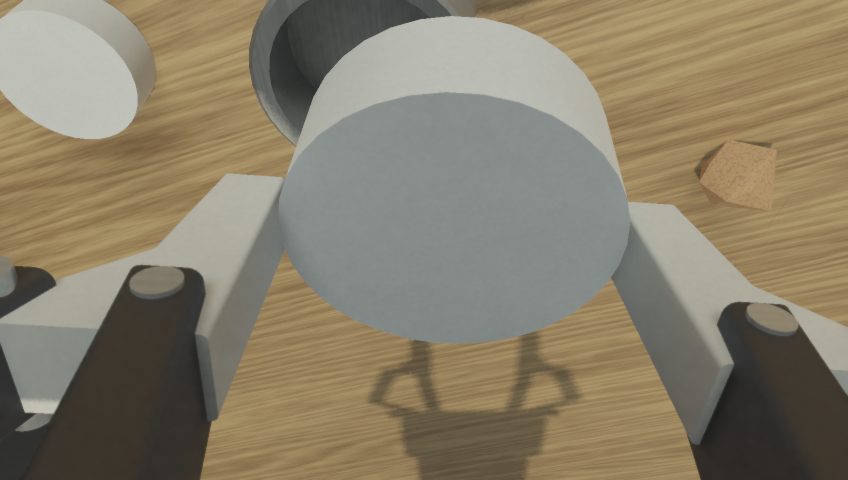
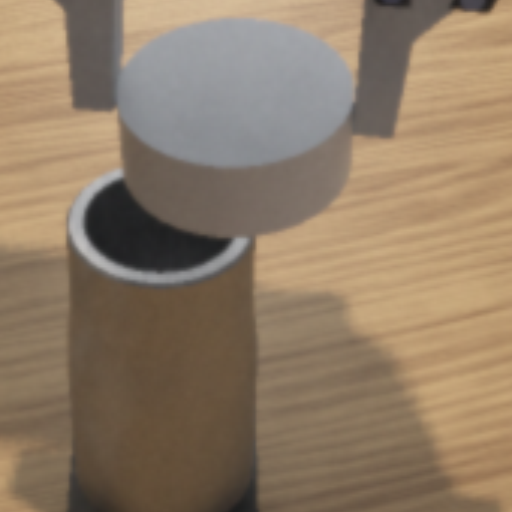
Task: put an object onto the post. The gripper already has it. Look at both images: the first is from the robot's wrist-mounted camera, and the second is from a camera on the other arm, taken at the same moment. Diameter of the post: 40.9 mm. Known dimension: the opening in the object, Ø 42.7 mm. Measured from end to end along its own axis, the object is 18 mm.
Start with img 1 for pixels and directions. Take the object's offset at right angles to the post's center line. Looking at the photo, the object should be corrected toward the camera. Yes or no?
Yes
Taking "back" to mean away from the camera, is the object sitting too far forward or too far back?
too far back
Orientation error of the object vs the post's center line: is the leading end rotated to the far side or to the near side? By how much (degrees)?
Near side, 2°
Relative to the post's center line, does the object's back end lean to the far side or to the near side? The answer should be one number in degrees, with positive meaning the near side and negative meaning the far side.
-2
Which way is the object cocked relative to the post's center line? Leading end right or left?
Right
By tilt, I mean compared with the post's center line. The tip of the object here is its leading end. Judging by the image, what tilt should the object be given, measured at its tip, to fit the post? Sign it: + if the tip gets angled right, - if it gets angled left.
-2°
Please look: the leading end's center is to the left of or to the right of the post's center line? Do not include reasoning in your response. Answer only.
Right
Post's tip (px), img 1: (364, 83)
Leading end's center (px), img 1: (455, 159)
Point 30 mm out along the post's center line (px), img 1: (345, 187)
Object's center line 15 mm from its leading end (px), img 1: (452, 225)
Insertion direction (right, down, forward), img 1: [0.00, -0.69, 0.72]
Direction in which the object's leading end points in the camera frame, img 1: [0.05, -0.72, 0.70]
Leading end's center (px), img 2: (236, 158)
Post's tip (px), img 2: (160, 219)
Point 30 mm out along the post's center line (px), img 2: (160, 107)
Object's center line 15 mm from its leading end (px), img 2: (235, 101)
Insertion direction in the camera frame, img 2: [-0.04, 0.80, 0.59]
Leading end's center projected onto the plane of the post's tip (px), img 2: (234, 230)
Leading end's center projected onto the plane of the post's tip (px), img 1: (453, 95)
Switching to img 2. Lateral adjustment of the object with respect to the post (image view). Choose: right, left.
Left
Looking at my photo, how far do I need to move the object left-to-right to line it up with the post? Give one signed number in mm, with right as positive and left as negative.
-15.7 mm
